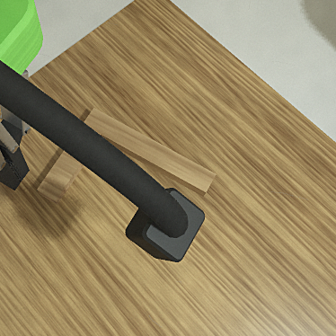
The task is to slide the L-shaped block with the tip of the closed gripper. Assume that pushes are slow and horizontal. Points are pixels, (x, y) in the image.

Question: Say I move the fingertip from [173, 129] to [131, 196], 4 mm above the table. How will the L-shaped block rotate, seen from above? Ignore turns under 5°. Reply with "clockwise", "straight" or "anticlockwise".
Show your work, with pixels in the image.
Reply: In the image, it goes mostly down.
The center of mass is at [119, 155].
The push's line passes right of the center of mass.
Pushing down, right of the center of mass, turns it clockwise.
Answer: clockwise
